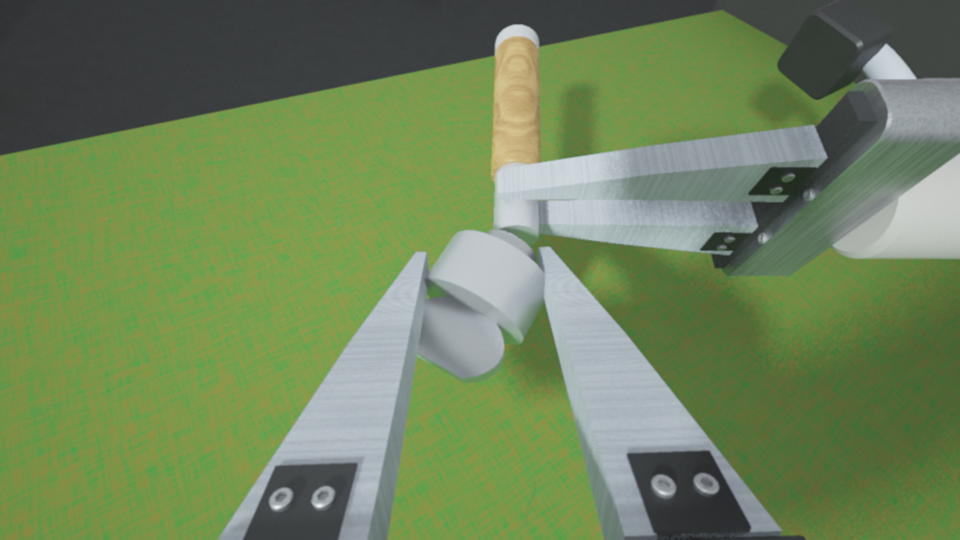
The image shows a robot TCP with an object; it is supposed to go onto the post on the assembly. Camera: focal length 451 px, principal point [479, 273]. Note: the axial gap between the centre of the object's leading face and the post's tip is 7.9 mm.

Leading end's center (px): [510, 248]
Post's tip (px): [515, 237]
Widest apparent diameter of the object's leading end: 58 px
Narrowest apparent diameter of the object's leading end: 25 px
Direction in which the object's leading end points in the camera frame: [0.49, -0.79, 0.36]
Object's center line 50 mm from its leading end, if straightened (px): [509, 369]
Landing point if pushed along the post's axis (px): [511, 231]

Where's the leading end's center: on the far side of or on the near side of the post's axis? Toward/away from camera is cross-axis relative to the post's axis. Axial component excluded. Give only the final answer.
Near side

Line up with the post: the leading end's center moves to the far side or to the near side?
Far side

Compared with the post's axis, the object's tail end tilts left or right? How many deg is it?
Left, 27.3°

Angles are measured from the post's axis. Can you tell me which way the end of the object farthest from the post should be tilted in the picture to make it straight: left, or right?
Right
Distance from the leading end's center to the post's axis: 5 mm
